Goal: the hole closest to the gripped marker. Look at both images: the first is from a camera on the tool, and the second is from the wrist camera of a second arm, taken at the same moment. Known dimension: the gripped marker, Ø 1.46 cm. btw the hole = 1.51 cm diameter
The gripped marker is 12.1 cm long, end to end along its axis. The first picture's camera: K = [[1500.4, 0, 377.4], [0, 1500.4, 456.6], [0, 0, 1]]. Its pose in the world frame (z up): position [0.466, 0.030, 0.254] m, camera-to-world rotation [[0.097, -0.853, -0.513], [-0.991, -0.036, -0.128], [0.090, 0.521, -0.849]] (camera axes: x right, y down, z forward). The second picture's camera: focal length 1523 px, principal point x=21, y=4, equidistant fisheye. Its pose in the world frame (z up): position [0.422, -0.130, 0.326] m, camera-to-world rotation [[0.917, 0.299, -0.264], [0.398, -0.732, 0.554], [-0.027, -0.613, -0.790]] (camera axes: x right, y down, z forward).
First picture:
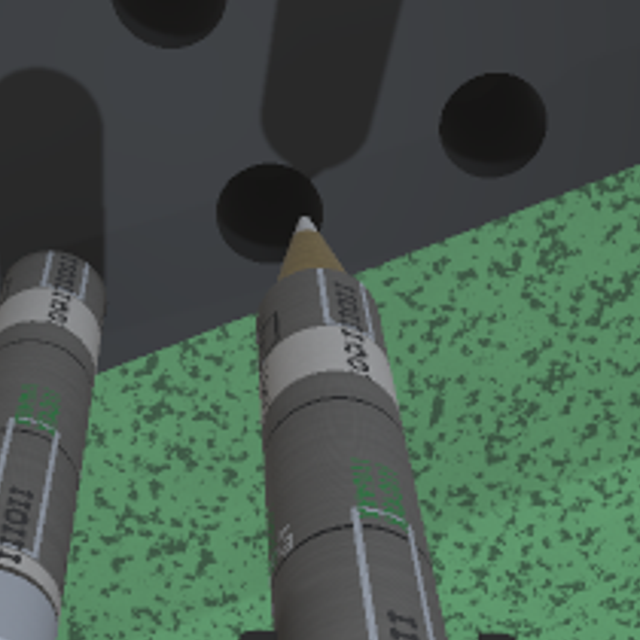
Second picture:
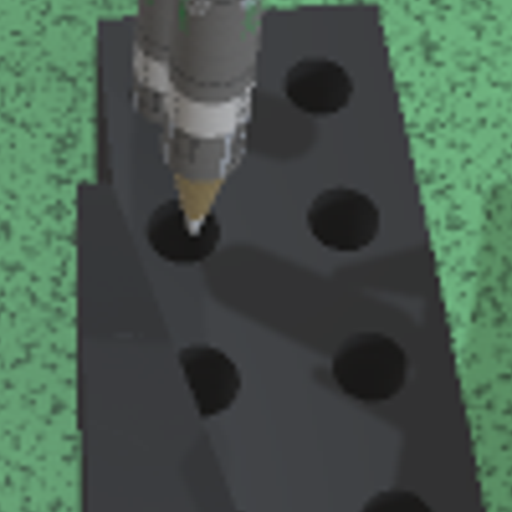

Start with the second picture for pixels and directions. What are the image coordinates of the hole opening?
x=183, y=230

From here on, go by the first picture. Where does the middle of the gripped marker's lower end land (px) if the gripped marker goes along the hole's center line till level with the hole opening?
x=301, y=196

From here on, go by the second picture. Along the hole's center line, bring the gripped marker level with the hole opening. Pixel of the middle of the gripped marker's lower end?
x=189, y=252

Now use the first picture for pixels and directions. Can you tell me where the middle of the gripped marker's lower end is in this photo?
x=304, y=221

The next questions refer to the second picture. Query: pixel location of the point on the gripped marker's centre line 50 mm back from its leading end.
x=208, y=86

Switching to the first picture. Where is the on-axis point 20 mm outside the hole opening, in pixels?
x=274, y=273

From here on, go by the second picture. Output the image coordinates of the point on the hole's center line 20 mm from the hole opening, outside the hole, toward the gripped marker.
x=189, y=180

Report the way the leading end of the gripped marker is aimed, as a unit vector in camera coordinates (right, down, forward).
[0.04, 0.61, 0.79]

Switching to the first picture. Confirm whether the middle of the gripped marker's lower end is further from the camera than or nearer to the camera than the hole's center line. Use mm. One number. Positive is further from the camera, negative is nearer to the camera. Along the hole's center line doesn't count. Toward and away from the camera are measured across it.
-2

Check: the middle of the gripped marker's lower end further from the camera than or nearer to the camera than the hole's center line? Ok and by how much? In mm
Nearer, 2 mm

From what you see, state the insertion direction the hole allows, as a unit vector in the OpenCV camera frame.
[-0.09, -0.52, 0.85]

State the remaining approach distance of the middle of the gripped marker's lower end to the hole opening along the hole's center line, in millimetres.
9 mm

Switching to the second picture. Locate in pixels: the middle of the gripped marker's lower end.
x=192, y=230

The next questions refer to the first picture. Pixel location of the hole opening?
x=269, y=214

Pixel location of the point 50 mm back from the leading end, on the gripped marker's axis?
x=328, y=407

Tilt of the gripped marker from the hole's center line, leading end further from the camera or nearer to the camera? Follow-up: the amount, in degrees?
Nearer, 1°

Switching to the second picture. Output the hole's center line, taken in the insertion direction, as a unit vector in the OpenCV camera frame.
[0.03, 0.61, 0.79]

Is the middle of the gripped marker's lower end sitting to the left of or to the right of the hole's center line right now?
Right
